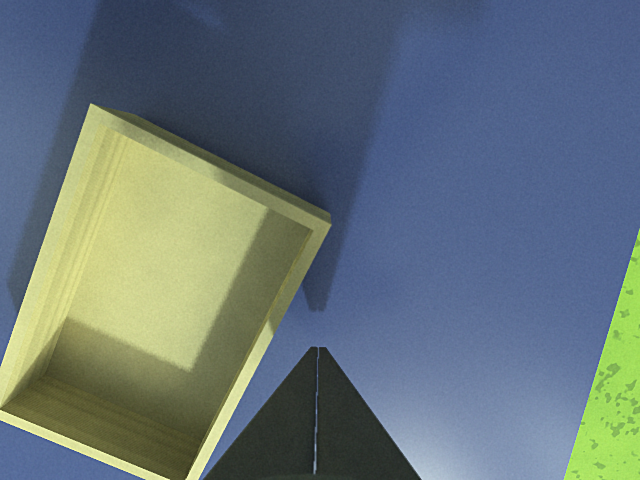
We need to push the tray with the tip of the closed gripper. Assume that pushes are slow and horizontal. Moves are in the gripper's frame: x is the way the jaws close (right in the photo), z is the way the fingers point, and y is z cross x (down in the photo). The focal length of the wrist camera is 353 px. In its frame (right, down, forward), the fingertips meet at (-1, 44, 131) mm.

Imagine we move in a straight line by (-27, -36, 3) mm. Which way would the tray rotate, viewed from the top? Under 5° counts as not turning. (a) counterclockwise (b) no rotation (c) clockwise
a
